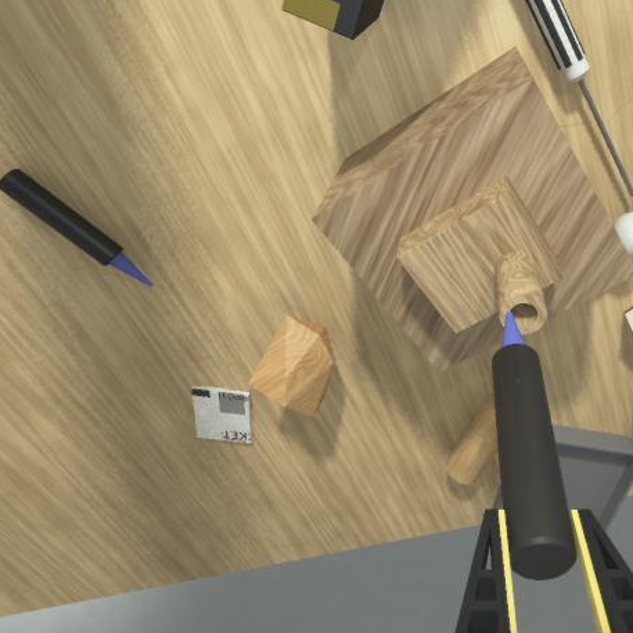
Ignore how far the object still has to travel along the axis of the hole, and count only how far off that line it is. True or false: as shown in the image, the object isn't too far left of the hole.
False
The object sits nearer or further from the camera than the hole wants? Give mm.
Nearer, 7.0 mm.
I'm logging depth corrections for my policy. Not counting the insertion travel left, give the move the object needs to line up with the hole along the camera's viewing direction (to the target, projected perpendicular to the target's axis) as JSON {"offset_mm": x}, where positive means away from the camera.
{"offset_mm": 7.0}
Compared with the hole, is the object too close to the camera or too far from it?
Too close
